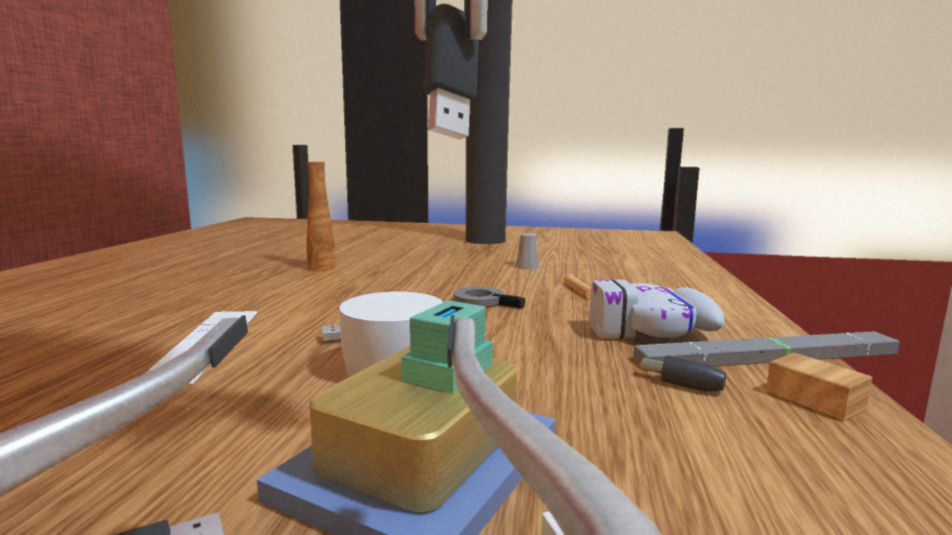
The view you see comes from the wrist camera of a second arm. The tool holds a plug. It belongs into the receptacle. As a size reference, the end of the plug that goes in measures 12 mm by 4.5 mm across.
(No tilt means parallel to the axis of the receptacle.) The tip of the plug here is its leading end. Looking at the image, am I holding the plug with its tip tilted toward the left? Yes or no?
Yes

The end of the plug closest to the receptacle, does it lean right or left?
It leans left.

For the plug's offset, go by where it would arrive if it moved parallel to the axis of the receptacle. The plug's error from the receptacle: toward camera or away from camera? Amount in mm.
Toward camera, 2 mm.

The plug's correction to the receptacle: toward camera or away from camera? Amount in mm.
Away from camera, 2 mm.

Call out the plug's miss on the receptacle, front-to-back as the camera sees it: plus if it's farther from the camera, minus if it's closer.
-2 mm

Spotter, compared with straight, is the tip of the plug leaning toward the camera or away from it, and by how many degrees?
Toward the camera, 20°

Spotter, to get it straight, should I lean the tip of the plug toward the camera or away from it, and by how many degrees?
Away from the camera, 20°

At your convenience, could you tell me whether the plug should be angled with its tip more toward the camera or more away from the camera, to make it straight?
Away
